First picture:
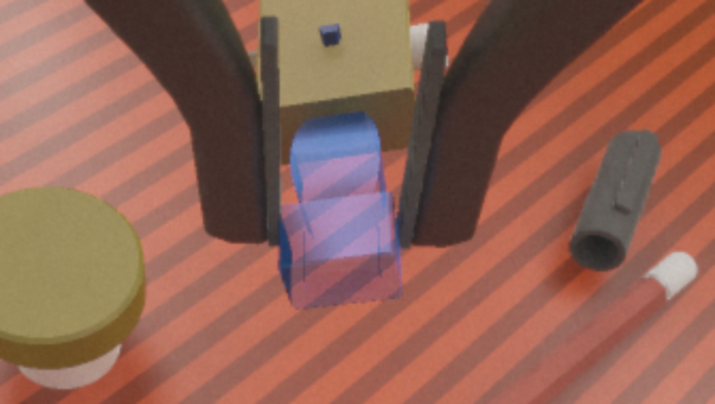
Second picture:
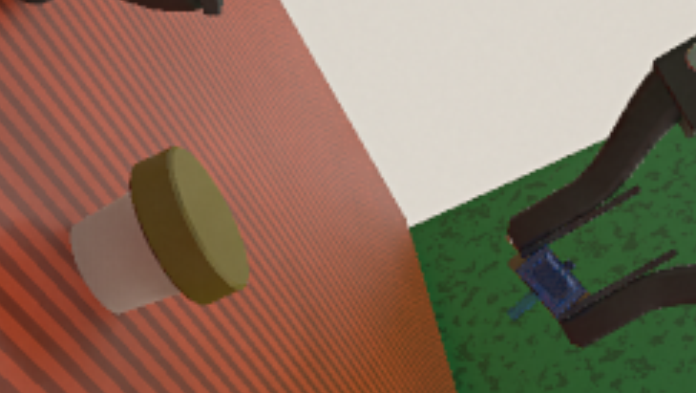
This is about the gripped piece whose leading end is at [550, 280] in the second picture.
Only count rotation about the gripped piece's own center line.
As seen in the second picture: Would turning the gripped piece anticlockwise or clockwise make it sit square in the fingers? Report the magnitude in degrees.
clockwise, 12°

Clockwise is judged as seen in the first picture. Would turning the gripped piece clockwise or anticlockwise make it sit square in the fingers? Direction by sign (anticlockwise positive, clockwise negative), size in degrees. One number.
-12

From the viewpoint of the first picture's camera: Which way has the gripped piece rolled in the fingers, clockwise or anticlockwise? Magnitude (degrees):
anticlockwise, 12°

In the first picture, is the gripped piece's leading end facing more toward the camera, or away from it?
toward

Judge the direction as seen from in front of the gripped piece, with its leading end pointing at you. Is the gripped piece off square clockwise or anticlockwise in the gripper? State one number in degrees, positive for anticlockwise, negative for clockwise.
12
